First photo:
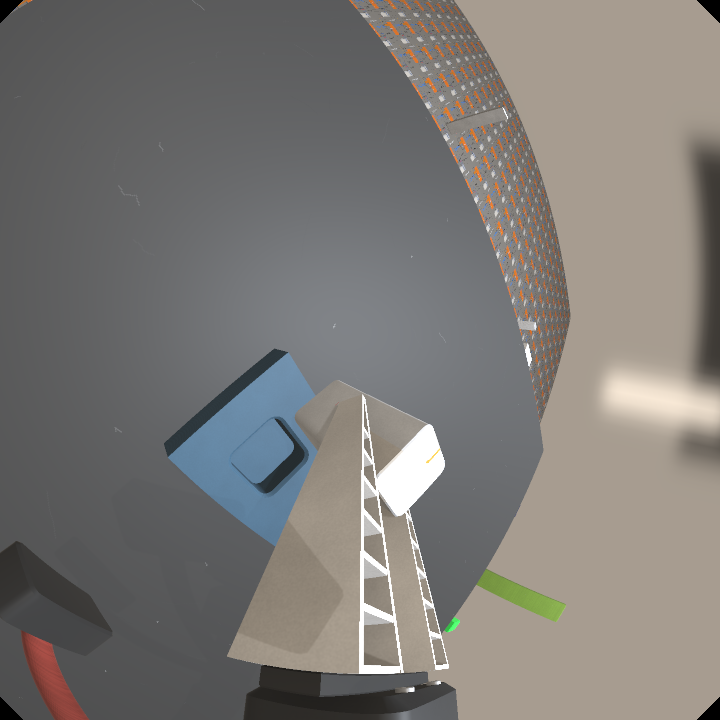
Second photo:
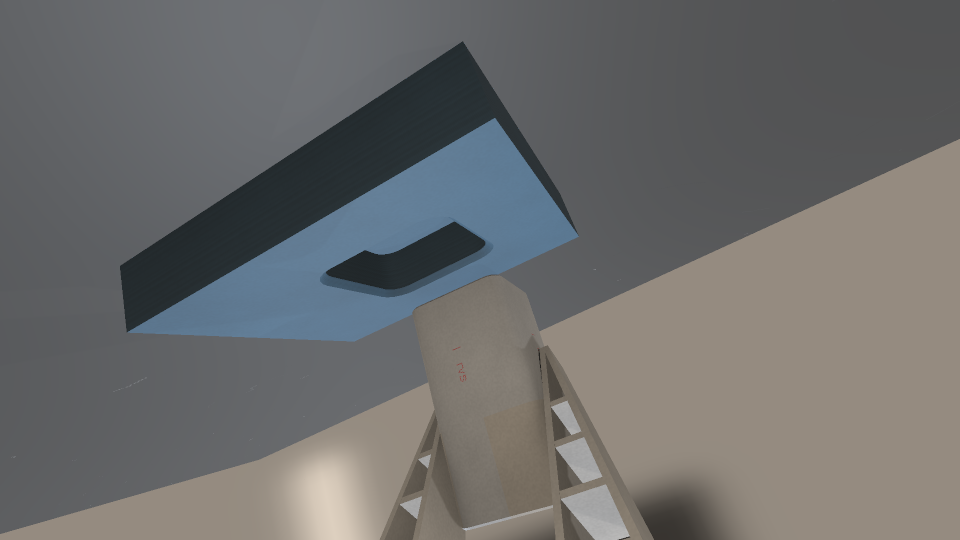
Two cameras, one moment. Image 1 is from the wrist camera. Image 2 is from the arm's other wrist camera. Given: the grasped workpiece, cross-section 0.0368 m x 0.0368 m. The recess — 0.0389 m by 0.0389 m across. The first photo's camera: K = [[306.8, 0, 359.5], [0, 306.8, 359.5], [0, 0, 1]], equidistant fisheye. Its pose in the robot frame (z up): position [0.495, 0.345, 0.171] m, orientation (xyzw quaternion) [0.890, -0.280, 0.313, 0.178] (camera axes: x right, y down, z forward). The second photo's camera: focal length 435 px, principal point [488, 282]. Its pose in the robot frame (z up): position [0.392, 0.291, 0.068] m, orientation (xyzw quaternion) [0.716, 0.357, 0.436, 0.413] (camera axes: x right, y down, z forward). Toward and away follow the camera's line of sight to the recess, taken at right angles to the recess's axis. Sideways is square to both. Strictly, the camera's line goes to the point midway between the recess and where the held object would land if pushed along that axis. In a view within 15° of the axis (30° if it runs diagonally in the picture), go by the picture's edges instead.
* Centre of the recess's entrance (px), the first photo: [271, 459]
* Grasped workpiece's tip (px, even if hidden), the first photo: [328, 416]
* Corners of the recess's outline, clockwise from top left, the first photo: [227, 460], [277, 415], [309, 456], [266, 498]
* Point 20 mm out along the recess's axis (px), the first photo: [287, 473]
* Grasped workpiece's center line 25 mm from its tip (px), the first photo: [351, 432]
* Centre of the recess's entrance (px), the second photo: [413, 263]
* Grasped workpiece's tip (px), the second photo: [471, 302]
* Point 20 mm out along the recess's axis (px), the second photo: [433, 325]
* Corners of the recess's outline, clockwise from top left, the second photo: [317, 279], [437, 215], [493, 250], [397, 296]
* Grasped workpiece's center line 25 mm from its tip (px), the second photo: [489, 363]
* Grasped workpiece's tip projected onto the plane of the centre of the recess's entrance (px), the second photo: [466, 286]
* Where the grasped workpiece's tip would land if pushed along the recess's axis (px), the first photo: [322, 413]
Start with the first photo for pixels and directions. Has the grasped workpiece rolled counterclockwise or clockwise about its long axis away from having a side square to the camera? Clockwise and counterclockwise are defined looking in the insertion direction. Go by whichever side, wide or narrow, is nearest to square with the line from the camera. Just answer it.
Clockwise
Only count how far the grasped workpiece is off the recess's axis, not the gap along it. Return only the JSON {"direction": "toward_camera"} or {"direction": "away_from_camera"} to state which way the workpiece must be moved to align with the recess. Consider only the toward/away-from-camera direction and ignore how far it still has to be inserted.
{"direction": "toward_camera"}
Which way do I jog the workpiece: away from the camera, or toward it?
toward
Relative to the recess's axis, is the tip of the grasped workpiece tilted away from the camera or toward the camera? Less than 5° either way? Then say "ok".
ok
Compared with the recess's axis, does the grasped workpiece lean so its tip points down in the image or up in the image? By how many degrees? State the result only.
6° up
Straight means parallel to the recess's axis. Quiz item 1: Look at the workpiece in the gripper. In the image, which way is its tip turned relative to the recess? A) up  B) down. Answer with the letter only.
A
